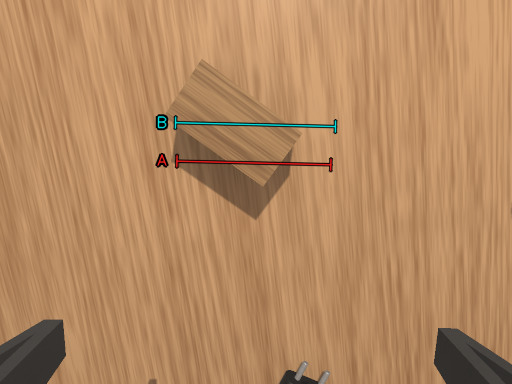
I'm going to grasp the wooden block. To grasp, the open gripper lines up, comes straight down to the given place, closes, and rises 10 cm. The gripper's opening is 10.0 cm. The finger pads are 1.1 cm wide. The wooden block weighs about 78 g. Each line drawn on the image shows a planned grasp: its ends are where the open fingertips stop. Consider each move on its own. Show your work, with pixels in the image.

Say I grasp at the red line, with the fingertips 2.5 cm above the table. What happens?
Open fingertips: [176, 161] and [330, 164]
Way in: clear.
The fingers overlap it by 2.0 cm from their tips.
They meet a corner or a slope.
That's too steep for friction to hold.
Answer: It slips out as the fingers close.

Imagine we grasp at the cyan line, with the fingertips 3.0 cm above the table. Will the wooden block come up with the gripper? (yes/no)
Open fingertips: [175, 122] and [335, 126]
Way in: a finger hits the wooden block at [170, 121].
Answer: no
